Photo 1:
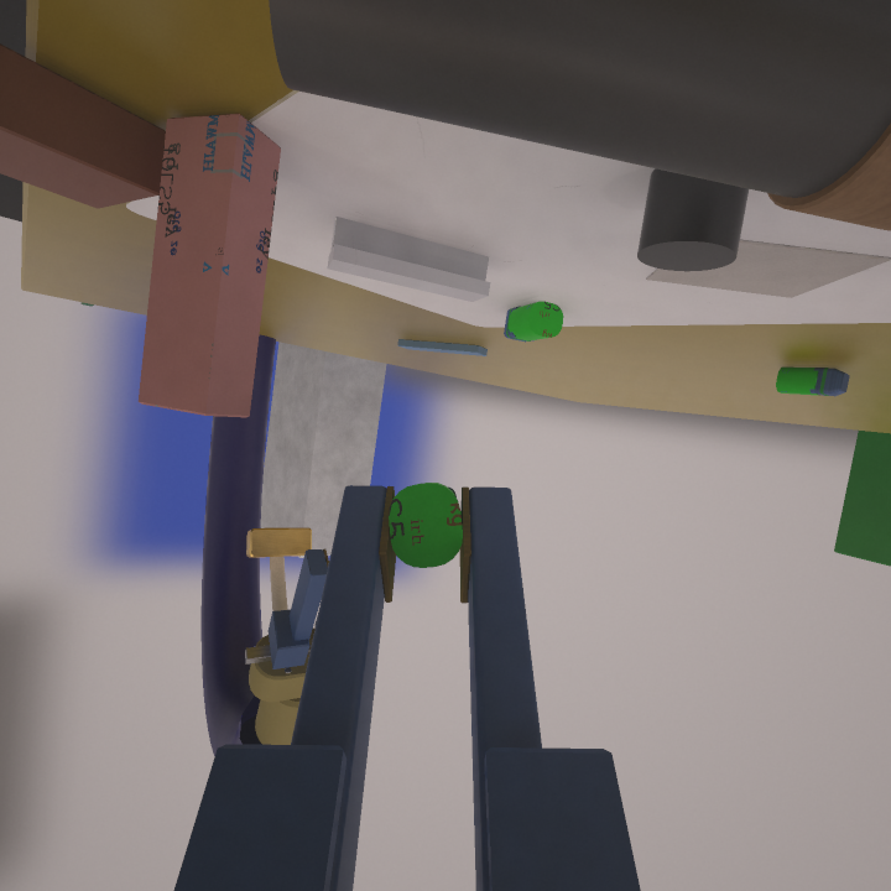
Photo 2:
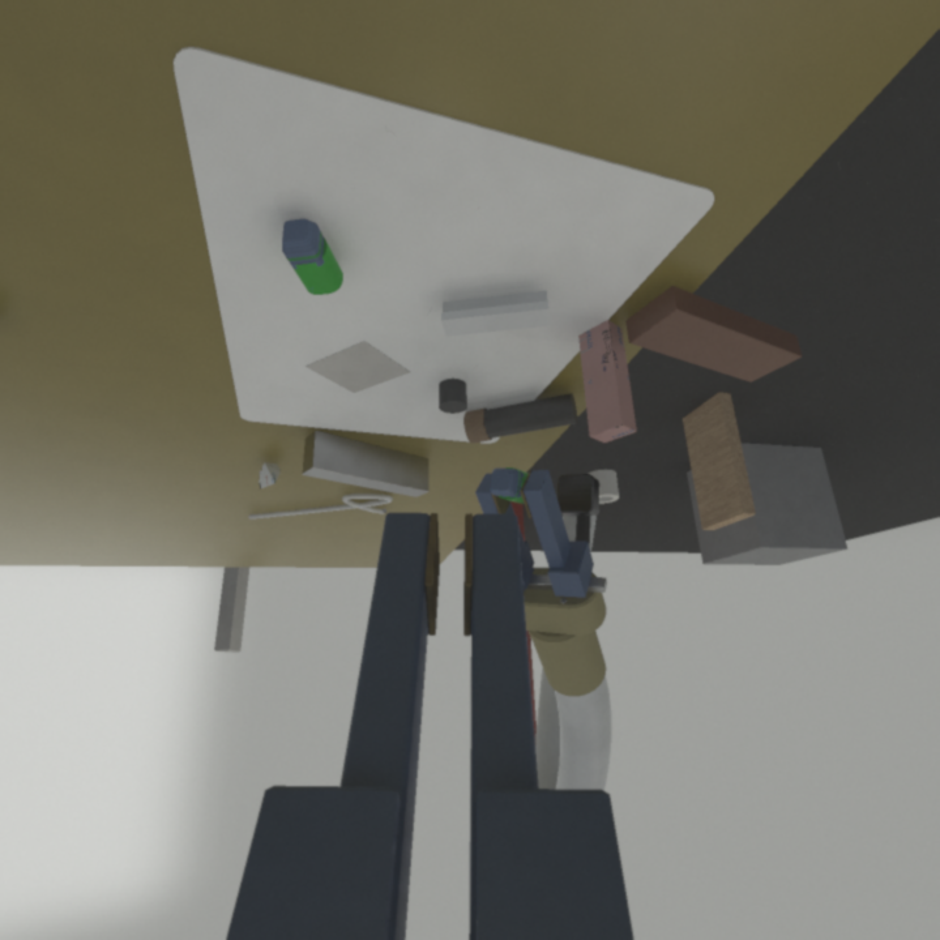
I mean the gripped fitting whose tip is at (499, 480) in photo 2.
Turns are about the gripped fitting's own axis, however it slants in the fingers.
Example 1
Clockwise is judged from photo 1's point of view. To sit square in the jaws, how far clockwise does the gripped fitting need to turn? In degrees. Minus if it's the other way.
6
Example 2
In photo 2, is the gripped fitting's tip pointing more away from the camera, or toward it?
Toward
